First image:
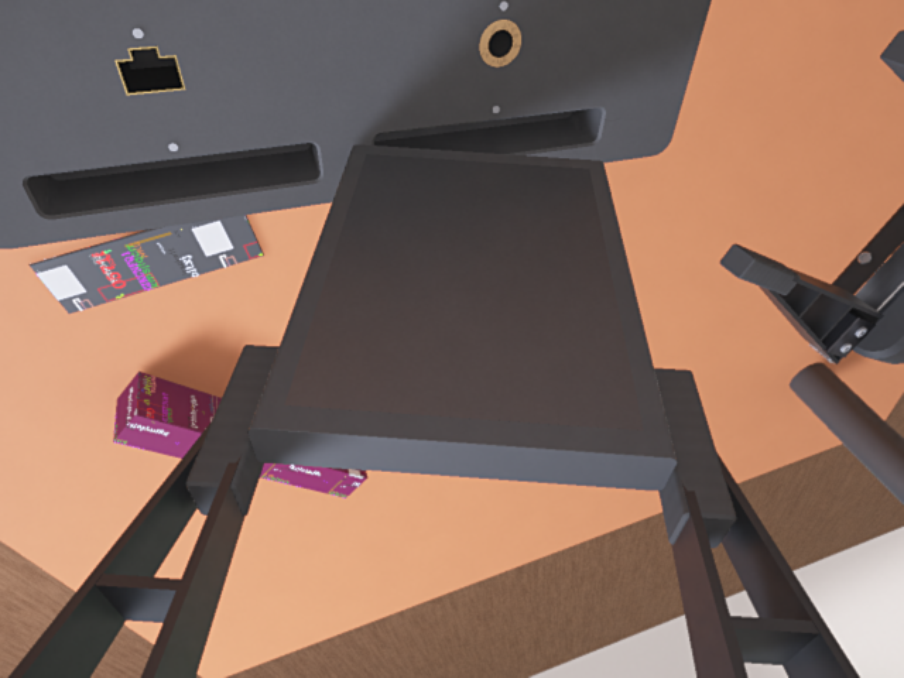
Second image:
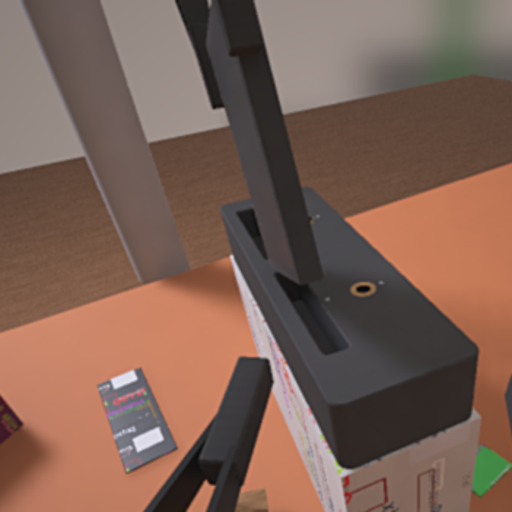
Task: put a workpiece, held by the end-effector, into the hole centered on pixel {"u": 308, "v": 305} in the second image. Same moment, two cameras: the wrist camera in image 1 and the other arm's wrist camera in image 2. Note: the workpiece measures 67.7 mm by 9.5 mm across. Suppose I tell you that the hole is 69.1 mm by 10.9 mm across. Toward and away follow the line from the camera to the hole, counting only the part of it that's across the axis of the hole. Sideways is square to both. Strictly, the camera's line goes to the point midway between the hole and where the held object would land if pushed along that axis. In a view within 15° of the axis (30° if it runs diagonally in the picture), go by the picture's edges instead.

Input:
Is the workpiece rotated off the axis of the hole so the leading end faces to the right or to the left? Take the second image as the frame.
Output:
right
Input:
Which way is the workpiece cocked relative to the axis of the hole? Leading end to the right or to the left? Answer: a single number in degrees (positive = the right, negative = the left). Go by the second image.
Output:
4.8
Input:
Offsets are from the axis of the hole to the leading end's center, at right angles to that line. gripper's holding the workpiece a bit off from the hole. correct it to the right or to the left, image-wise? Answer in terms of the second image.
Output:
to the right
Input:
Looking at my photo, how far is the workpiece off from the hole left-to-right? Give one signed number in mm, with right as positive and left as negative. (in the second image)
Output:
-3.3 mm
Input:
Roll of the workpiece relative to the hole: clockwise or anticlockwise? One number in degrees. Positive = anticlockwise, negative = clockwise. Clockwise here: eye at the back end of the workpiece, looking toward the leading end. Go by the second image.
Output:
-1.1
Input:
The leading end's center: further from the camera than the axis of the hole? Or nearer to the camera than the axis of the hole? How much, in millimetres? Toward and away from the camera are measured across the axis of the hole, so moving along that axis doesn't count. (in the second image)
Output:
further, 8.8 mm
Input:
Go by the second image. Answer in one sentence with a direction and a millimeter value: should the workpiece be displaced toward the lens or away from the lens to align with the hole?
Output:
It should be displaced 8.8 mm toward the lens.
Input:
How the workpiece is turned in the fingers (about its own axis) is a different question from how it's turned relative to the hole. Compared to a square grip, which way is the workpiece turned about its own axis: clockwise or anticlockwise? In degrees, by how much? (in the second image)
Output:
clockwise, 1.1 deg
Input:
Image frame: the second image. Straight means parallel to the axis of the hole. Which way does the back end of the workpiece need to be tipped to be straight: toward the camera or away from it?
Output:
The back end needs to be tipped toward the camera.
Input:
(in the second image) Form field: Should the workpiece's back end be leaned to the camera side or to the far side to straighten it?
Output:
The back end should be leaned 20.5° to the camera side.
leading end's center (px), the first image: (476, 168)
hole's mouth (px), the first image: (493, 139)
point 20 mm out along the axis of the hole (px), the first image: (519, 173)
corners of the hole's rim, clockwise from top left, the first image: (374, 136), (604, 108), (597, 142), (376, 172)
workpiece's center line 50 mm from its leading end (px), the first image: (470, 284)
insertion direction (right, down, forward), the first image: [-0.30, -0.67, 0.68]
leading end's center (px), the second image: (293, 272)
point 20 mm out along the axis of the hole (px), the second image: (300, 264)
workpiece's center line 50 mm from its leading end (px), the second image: (259, 147)
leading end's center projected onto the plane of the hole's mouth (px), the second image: (298, 296)
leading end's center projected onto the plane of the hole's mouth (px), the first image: (462, 147)
